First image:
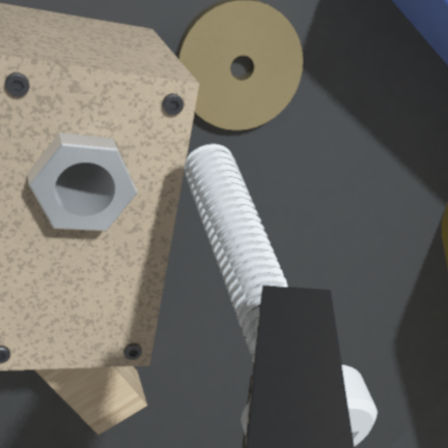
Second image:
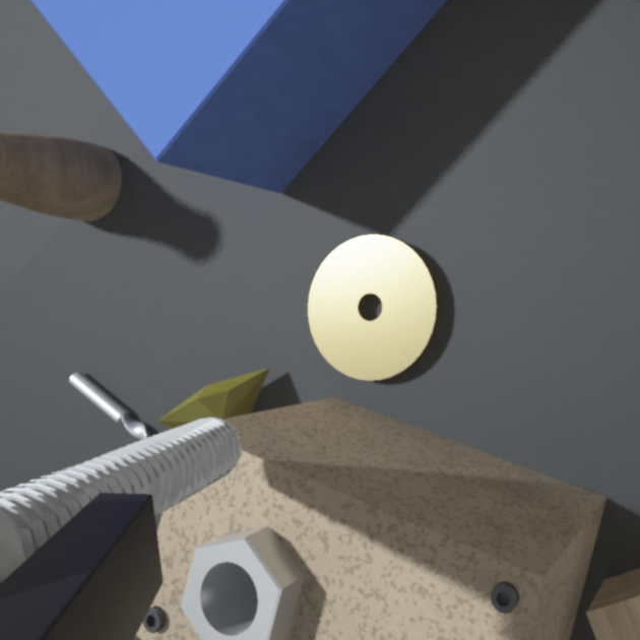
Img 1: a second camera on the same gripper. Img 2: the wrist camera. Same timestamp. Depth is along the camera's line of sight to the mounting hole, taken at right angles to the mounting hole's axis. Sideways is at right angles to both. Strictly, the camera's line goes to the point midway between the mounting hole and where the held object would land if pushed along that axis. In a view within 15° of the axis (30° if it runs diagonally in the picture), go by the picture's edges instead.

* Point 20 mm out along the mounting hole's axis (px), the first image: [97, 229]
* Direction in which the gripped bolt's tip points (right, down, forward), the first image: [-0.33, -0.74, 0.59]
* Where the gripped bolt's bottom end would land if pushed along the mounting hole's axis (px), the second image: [222, 445]
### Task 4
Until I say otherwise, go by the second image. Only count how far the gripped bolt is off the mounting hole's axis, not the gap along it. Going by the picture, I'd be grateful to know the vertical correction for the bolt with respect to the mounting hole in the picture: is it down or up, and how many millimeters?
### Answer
Down, 27.1 mm
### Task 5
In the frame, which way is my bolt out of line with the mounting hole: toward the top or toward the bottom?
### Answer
top
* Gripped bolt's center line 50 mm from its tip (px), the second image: [24, 535]
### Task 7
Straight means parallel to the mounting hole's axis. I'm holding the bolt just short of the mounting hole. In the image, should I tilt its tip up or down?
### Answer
Down
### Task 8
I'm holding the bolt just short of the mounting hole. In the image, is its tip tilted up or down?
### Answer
Up
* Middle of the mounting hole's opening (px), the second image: [228, 598]
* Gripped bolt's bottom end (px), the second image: [211, 448]
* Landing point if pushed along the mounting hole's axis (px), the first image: [205, 158]
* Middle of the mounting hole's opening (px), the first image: [85, 189]
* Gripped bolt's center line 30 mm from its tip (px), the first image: [245, 256]
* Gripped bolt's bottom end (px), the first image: [208, 162]
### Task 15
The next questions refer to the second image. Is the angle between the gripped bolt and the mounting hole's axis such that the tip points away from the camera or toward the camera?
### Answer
Away
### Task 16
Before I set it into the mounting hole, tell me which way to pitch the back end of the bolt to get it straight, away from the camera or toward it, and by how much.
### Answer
Away from the camera by 17°
